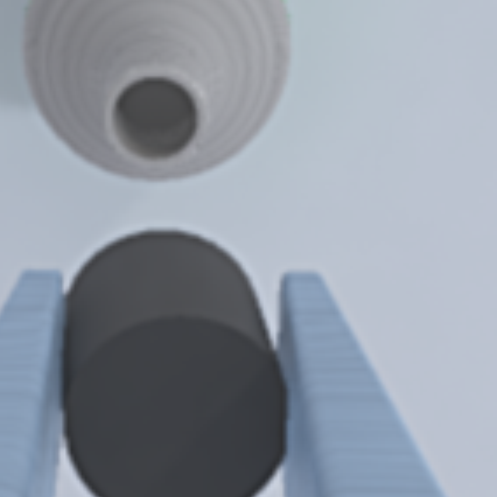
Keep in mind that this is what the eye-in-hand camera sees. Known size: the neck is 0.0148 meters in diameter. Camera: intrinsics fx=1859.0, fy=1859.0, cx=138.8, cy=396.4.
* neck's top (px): [154, 118]
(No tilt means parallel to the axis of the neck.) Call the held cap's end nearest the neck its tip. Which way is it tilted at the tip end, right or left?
left
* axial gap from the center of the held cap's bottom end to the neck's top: 75 mm
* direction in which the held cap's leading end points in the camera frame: [-0.05, -0.38, 0.93]
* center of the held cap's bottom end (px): [160, 324]
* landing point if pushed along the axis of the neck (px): [162, 113]
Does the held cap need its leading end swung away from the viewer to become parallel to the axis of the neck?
no
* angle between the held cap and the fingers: 5°
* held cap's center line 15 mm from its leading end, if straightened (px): [159, 385]
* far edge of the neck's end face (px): [154, 169]
